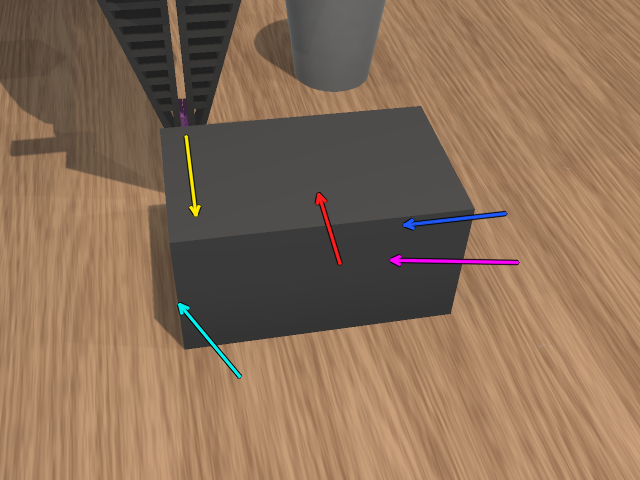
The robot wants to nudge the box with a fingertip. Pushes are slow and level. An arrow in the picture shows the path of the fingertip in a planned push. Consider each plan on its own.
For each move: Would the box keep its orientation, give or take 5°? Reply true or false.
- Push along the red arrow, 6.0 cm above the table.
true
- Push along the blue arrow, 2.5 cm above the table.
true
